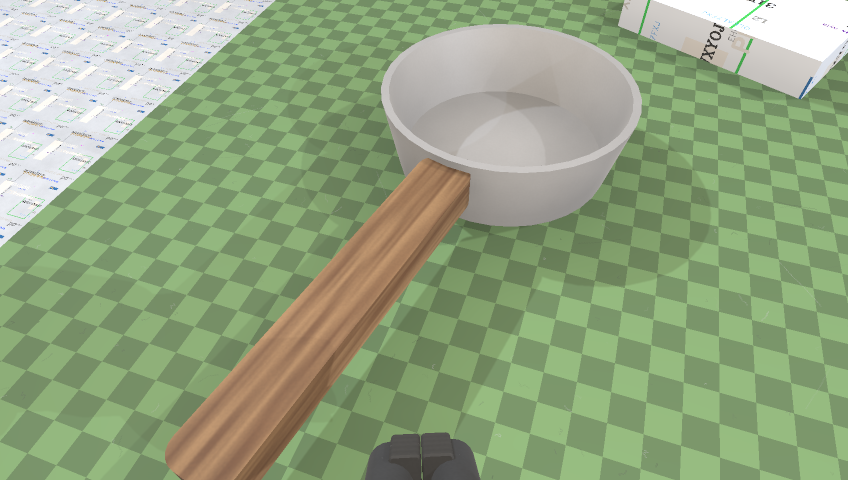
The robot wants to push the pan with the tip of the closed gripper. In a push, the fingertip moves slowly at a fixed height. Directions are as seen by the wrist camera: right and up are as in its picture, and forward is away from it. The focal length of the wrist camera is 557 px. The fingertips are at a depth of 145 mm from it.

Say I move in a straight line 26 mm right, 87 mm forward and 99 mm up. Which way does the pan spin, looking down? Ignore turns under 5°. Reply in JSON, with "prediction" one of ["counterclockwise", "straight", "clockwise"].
{"prediction": "straight"}

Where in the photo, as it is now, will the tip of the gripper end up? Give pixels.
(484, 141)

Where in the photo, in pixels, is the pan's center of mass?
(490, 146)

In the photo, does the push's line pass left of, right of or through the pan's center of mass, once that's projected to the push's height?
Through it
